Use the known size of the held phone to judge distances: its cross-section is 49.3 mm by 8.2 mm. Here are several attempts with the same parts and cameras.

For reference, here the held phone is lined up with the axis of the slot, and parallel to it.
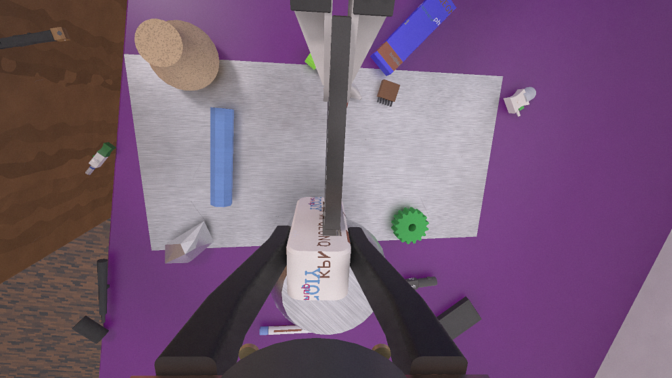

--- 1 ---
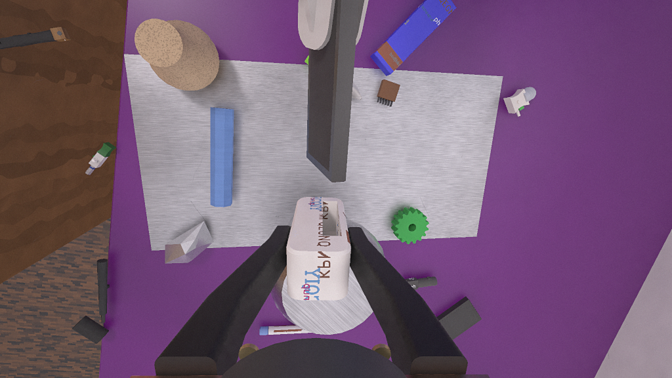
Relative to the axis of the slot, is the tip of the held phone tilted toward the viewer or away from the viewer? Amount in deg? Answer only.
2° away

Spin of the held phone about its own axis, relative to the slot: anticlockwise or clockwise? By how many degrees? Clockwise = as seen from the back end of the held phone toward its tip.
18° anticlockwise

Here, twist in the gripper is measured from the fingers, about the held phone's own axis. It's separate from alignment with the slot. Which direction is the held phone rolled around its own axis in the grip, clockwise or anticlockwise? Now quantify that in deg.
24° clockwise

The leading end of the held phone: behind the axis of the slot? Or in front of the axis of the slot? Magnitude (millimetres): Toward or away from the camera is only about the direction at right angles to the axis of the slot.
6.5 mm behind

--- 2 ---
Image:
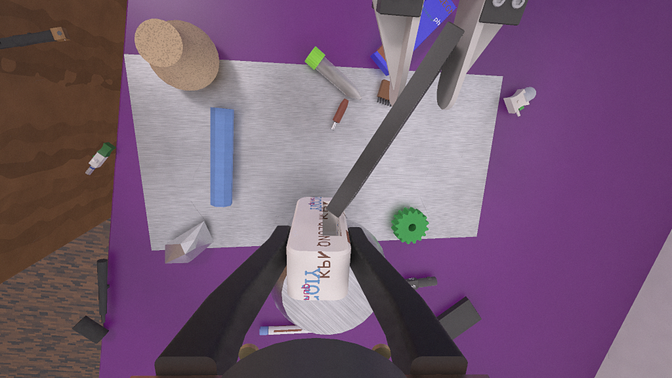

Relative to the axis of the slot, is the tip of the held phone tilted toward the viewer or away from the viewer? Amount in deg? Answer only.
1° toward

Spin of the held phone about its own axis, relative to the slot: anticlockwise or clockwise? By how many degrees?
18° clockwise

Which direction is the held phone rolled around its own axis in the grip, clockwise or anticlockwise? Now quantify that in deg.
18° clockwise

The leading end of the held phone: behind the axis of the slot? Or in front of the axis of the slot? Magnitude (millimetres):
3.7 mm in front

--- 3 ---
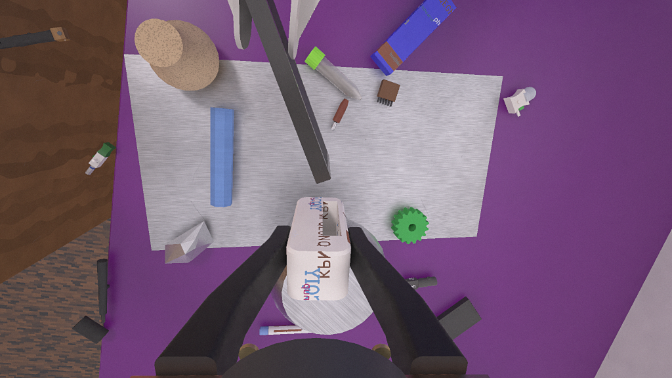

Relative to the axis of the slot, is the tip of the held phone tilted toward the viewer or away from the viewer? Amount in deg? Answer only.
2° away

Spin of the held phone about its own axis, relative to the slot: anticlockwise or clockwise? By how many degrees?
0°

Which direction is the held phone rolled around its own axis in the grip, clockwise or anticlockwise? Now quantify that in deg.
1° anticlockwise

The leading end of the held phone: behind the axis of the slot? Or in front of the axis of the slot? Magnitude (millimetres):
5.9 mm behind

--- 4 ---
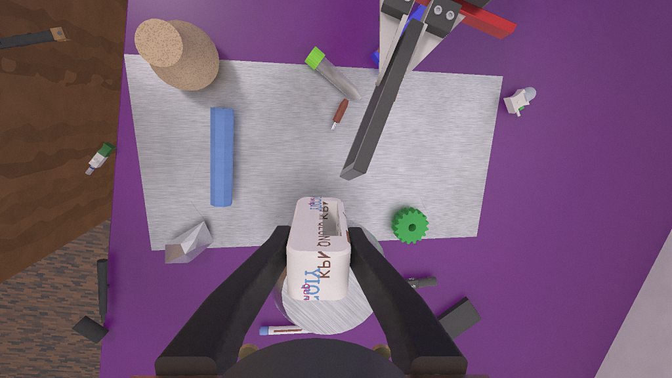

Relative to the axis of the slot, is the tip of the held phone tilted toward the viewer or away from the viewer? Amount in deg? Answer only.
25° toward

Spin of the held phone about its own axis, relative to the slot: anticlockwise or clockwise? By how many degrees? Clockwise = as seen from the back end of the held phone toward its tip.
1° anticlockwise

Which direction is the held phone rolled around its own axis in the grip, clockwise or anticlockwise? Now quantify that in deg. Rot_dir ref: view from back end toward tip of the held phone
4° anticlockwise

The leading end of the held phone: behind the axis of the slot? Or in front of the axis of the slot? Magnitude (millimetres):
19.5 mm behind

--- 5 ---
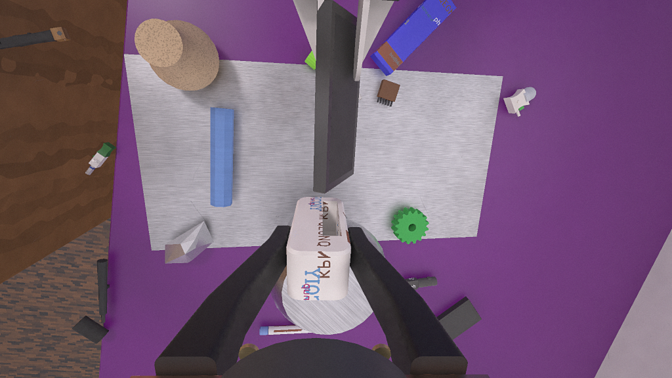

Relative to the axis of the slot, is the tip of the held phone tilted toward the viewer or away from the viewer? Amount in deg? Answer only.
0°

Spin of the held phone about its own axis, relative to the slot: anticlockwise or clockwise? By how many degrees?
25° clockwise

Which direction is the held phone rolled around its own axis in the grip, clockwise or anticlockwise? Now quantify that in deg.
25° clockwise

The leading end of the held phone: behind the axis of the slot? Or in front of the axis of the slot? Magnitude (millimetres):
22.6 mm behind

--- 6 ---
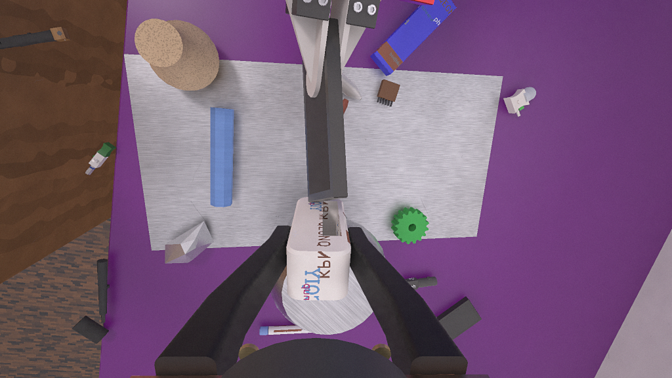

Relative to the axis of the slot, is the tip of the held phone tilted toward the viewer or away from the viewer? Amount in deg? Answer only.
23° toward

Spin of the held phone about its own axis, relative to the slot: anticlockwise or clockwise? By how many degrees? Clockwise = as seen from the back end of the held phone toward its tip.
19° anticlockwise

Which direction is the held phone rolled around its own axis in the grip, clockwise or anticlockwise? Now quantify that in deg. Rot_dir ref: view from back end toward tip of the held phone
0°

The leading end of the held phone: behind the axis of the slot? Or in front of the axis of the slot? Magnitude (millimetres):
0.9 mm behind

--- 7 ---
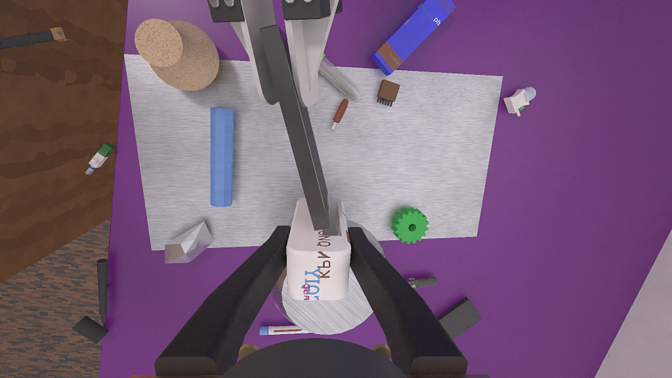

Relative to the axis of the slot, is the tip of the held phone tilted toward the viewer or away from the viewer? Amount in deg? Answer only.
1° away

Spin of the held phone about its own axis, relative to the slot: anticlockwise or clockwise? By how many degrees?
1° clockwise

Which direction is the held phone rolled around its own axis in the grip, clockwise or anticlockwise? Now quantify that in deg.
22° anticlockwise

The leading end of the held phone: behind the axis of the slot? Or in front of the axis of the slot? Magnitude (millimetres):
3.5 mm behind
